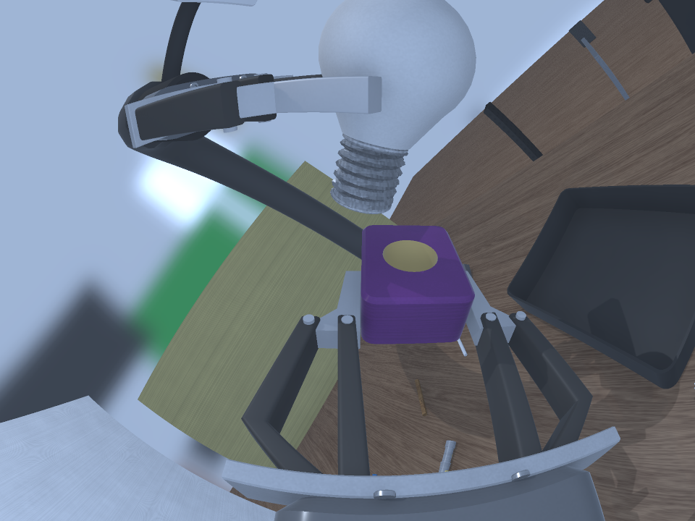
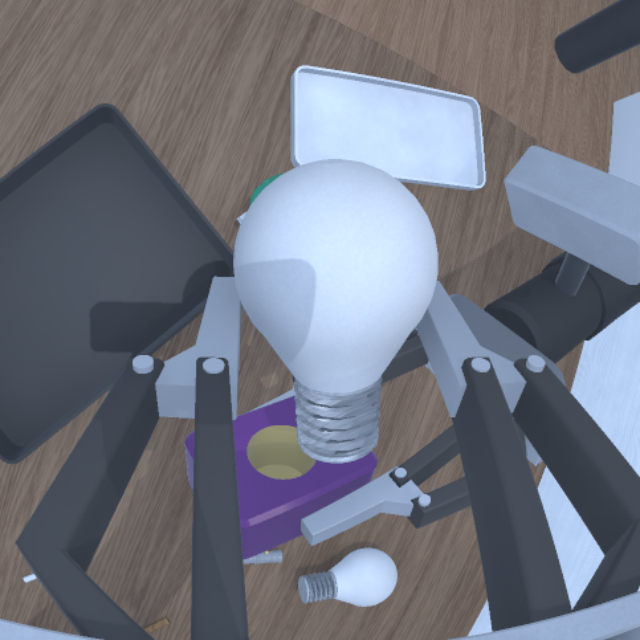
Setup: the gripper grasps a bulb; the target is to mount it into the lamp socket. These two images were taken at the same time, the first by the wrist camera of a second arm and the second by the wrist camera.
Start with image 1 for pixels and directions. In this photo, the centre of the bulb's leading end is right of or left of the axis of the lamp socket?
left
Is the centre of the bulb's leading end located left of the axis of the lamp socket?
yes
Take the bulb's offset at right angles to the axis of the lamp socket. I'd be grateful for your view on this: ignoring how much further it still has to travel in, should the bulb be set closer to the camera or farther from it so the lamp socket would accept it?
farther
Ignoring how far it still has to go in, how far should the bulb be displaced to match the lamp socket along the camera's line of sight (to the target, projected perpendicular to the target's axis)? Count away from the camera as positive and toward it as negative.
+6.4 mm
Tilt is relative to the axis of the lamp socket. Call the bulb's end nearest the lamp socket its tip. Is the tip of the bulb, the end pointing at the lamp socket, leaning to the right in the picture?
No
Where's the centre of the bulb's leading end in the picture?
(360, 200)
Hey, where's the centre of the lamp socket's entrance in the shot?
(410, 254)
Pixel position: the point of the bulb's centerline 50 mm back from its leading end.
(392, 76)
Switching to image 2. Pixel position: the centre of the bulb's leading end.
(337, 438)
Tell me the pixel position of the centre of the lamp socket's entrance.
(282, 451)
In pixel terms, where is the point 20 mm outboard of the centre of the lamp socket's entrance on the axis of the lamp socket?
(286, 415)
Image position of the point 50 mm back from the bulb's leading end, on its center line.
(336, 290)
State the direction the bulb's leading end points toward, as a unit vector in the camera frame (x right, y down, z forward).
[0.10, 0.95, 0.29]
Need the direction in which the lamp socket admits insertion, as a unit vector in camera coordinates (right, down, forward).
[0.00, 0.87, 0.49]
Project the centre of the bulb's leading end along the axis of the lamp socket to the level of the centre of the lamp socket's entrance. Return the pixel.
(325, 491)
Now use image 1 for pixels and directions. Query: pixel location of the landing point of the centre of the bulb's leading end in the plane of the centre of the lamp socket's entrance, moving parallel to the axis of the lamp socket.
(361, 259)
